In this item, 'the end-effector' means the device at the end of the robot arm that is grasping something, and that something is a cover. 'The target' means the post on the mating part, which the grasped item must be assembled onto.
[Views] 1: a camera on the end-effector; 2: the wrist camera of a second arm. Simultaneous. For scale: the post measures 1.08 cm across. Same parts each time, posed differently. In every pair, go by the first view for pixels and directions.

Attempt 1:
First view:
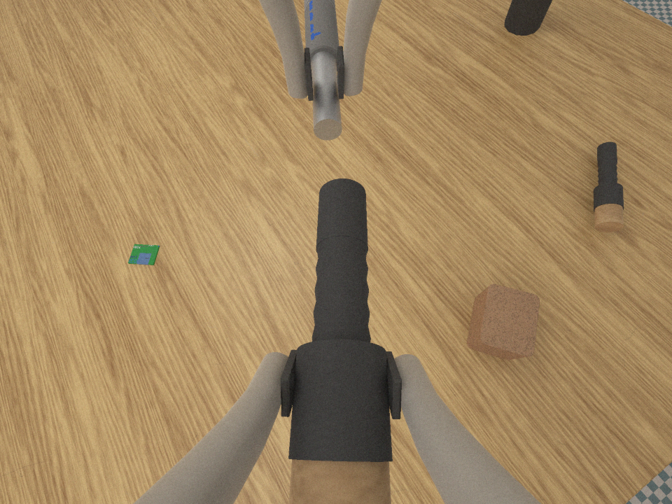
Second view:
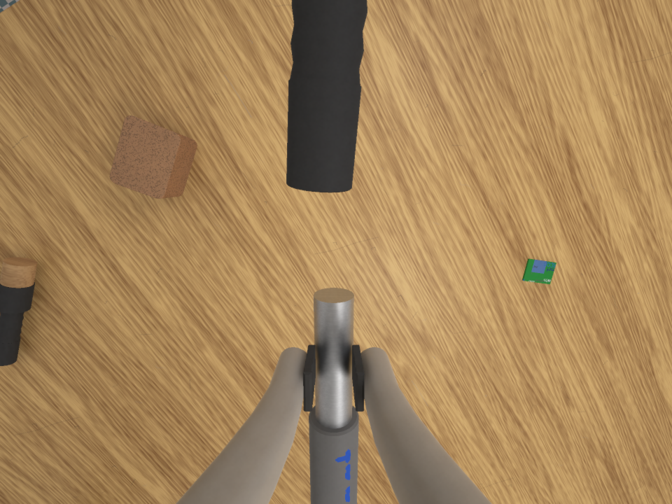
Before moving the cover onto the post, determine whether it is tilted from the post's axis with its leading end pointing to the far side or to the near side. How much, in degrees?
far side, 6.9°

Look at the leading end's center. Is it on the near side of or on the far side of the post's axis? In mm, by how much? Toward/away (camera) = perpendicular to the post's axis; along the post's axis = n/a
far side, 2 mm
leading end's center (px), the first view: [342, 194]
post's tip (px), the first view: [327, 130]
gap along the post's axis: 28 mm

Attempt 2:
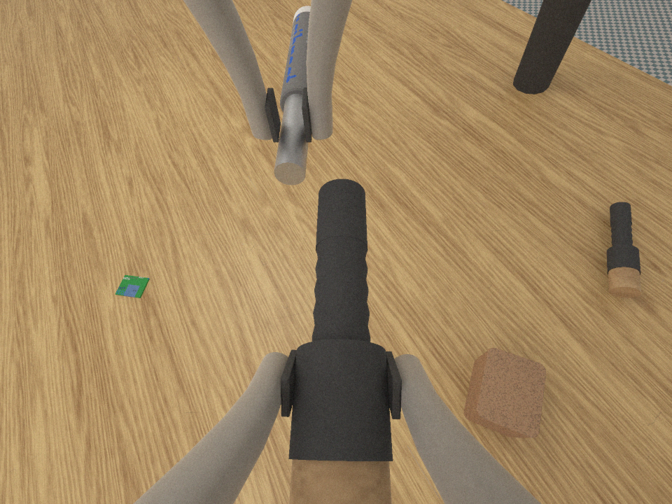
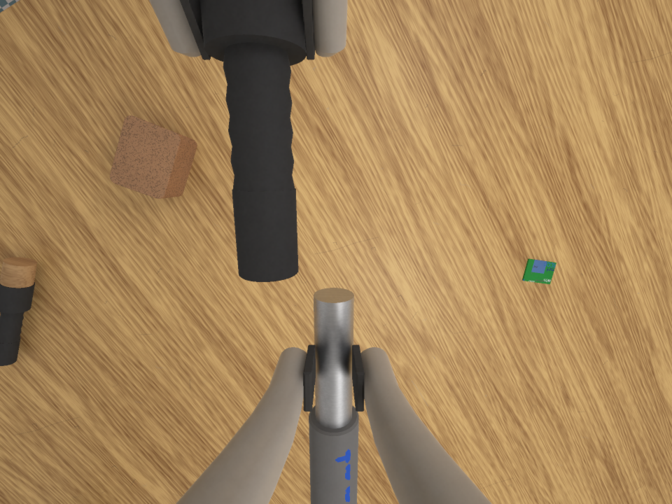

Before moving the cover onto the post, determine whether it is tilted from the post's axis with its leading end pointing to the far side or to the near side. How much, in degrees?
0.0°

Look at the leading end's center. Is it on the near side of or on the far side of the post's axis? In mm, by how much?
far side, 3 mm
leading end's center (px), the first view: [341, 194]
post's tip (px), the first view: [289, 174]
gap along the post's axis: 5 mm
